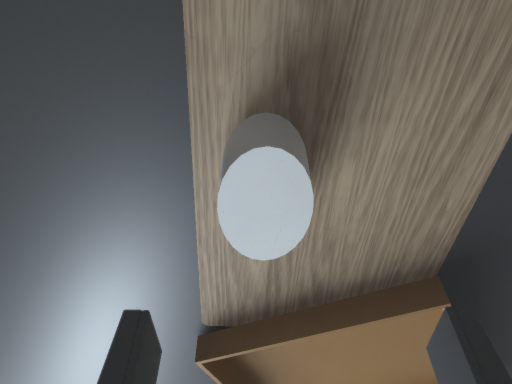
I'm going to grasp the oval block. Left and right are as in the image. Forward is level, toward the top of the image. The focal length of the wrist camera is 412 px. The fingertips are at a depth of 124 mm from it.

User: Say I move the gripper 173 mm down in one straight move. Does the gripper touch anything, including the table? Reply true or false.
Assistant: true

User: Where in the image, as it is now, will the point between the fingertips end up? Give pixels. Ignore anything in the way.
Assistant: (274, 78)
